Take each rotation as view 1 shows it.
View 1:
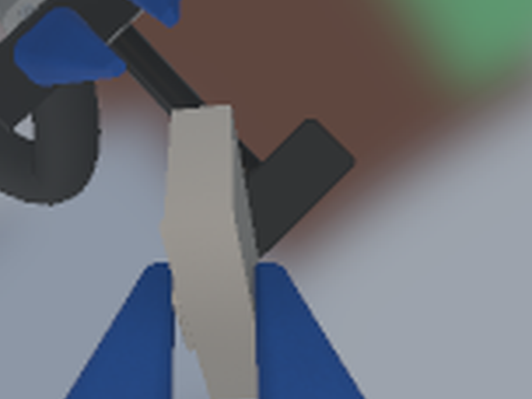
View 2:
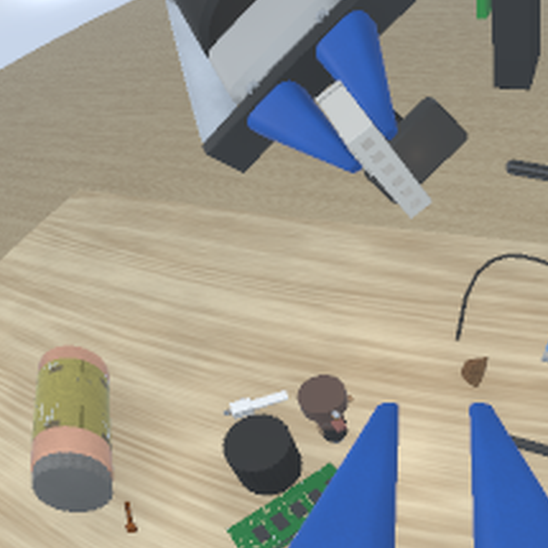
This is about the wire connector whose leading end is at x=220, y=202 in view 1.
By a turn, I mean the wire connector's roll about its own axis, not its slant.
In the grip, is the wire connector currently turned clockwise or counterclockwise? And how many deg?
Counterclockwise, 9 deg
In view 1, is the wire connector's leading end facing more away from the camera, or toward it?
Away
